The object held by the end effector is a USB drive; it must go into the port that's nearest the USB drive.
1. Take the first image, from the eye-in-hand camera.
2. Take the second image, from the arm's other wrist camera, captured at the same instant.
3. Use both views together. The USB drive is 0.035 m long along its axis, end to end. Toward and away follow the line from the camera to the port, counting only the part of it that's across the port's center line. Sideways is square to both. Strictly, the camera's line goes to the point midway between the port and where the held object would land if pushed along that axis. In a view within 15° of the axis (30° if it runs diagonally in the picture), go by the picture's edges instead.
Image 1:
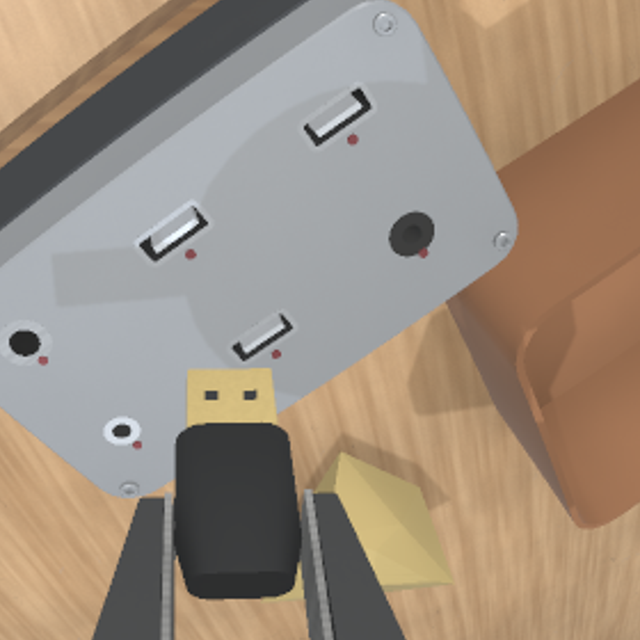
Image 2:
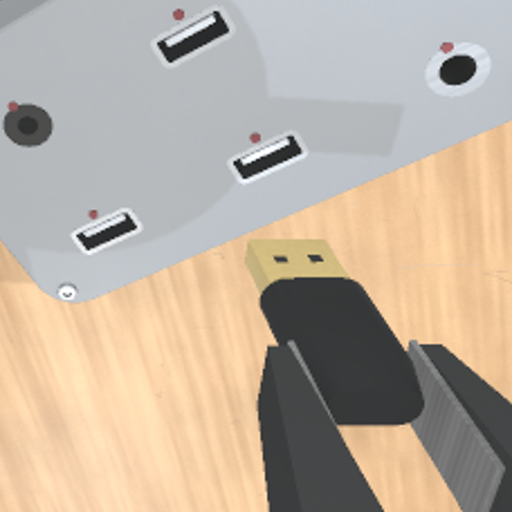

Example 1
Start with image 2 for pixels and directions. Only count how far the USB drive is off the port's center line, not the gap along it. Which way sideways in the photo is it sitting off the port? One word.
left

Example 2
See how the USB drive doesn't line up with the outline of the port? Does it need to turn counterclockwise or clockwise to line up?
counterclockwise

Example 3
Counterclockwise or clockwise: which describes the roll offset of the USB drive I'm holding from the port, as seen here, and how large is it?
Clockwise, 35°.

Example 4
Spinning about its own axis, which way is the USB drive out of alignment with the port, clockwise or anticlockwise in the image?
It's out clockwise.

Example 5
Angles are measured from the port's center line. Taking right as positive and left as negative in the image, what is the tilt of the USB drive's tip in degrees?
-9°

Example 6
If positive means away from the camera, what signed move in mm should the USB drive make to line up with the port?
+6.3 mm
